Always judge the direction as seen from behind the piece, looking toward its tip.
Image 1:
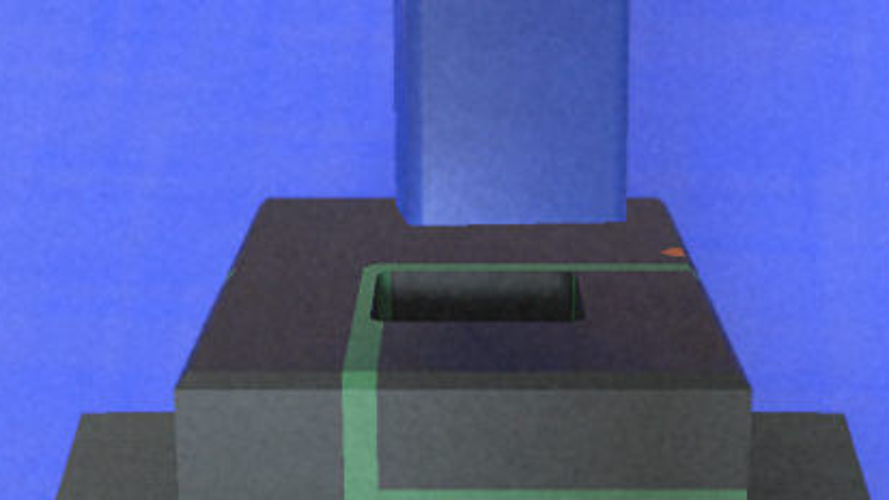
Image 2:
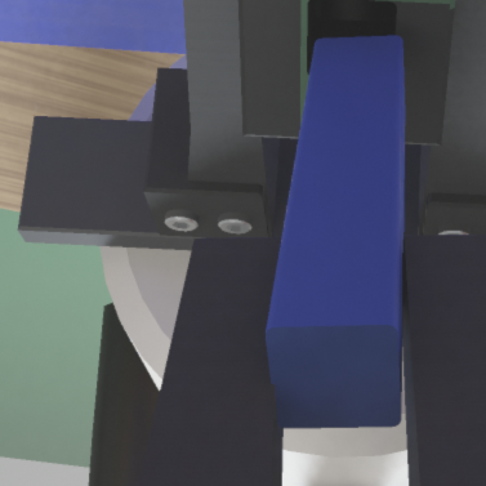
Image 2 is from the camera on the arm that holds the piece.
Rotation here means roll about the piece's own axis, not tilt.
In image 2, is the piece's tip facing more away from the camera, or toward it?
away
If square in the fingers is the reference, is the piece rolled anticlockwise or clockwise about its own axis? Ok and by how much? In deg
anticlockwise, 3 degrees
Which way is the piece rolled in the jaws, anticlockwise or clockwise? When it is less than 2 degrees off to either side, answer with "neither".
anticlockwise
